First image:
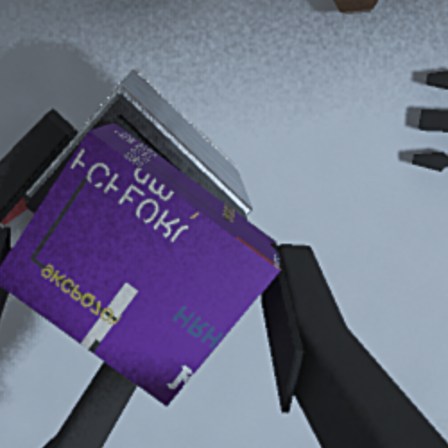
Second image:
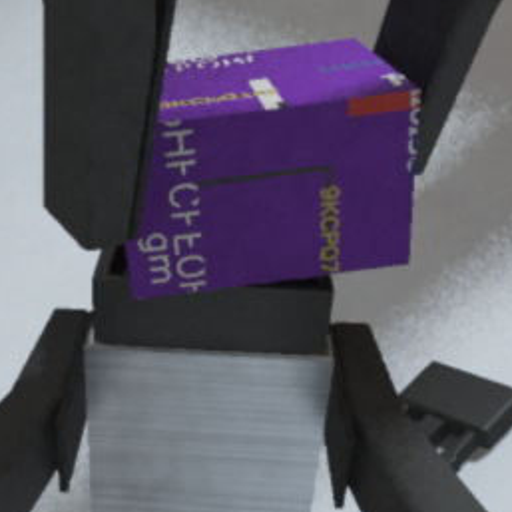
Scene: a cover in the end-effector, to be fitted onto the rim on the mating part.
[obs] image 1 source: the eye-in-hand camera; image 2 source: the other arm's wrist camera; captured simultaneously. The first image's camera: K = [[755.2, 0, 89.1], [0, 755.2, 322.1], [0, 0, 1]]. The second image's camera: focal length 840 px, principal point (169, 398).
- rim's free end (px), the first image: (135, 214)
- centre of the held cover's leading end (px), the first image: (148, 246)
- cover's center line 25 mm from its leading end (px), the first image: (131, 272)
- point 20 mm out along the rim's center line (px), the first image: (130, 238)
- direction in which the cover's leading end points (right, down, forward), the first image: [0.21, -0.30, 0.93]
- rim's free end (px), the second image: (214, 245)
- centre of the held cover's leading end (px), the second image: (253, 237)
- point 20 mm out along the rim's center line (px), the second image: (220, 135)
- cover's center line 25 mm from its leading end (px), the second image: (246, 93)
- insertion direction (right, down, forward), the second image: [-0.02, 0.83, 0.56]
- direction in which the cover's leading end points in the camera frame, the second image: [0.10, 0.82, 0.56]
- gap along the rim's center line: 3 mm
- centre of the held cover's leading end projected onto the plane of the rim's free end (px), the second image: (252, 253)
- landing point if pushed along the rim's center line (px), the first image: (148, 242)
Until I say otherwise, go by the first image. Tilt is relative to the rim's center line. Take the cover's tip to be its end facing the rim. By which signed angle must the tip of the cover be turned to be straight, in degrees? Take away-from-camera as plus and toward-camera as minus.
-3°
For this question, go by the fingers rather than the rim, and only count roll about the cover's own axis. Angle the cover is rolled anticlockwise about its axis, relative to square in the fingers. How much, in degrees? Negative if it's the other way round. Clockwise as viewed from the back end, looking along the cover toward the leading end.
-31
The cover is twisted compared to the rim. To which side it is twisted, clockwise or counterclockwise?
Counterclockwise
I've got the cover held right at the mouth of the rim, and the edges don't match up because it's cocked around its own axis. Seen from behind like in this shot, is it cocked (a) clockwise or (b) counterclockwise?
b
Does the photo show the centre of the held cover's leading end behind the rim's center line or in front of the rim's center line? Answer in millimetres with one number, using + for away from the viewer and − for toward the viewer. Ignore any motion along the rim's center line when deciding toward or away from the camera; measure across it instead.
+6
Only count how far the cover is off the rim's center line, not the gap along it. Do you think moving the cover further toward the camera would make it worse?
No
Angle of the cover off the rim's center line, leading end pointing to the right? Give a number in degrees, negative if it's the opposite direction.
+6
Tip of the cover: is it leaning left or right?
Right.
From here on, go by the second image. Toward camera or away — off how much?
3 mm toward the camera.
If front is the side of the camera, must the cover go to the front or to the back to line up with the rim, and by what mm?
To the back, 3 mm.
